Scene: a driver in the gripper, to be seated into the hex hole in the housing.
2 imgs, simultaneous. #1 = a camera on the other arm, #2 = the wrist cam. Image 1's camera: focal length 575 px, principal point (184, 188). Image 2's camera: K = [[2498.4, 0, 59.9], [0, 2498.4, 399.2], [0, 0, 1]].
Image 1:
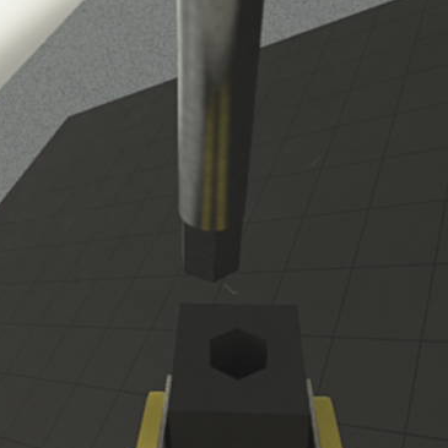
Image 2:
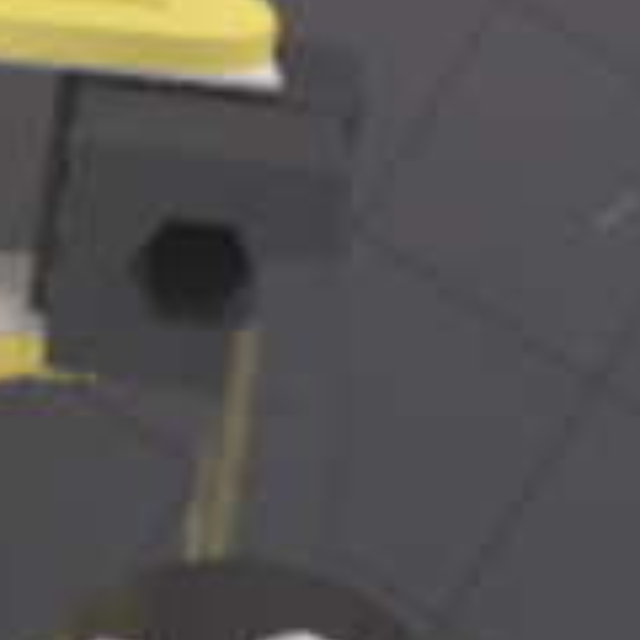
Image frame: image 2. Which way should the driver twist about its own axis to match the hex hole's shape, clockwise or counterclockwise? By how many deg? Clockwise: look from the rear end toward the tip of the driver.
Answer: 9 degrees clockwise
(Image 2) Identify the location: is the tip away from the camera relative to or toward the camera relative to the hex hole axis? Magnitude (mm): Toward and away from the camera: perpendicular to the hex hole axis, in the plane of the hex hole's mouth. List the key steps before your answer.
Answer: Image 2: tip at (292, 305), hex hole at (193, 274)
Image 1: tip at (209, 262), hex hole at (238, 352)
Let g be the gap along the axis, d the offset away from image 2's camera, and s the offset to the right in image 2
s ≈ 6.6 mm
In image 2 it looks 2.2 mm out along the axis: 0.41 g + 0.91 d - 0.04 s = 2.2
In image 1 it looks 12.1 mm out along the axis: 0.66 g + 0.17 d + 0.74 s = 12.1
Solving: g = 11.6 mm, d = -2.5 mm
Answer: 2.5 mm toward
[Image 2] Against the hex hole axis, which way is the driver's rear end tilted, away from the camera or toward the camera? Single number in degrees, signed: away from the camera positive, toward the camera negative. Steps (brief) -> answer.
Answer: Tip at (292, 305)
30 mm back along its center line: (262, 557)
If it were straight, that would be at (317, 536)
The difference has a component of 19.1 px away from the camera
At about 15.54 px/mm, that's 19.1 / 15.54 = 1.2 mm
Its rear end leans asin(1.2 / 30) = 2° that way, so its tip points toward the camera
Answer: 2
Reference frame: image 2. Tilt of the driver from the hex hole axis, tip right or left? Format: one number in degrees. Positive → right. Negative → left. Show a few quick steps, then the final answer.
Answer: Tip at (292, 305)
30 mm back along its center line: (262, 557)
If it were straight, that would be at (317, 536)
The difference has a component of 56.0 px left
At about 18.11 px/mm, that's 56.0 / 18.11 = 3.1 mm
Its rear end leans asin(3.1 / 30) = 6° that way, so its tip points right
Answer: 6
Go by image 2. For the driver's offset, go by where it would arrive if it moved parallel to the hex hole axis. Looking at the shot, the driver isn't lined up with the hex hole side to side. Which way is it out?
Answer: Right
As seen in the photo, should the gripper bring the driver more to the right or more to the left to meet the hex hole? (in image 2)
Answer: It should bring it more to the left.
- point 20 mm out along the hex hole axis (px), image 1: (237, 241)
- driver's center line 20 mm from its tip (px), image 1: (214, 143)
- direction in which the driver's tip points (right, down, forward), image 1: [0.00, 0.78, 0.62]
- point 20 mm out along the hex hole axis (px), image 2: (196, 405)
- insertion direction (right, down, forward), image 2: [0.04, -0.46, 0.89]
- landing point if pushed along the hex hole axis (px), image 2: (285, 235)
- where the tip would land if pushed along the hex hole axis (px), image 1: (211, 321)
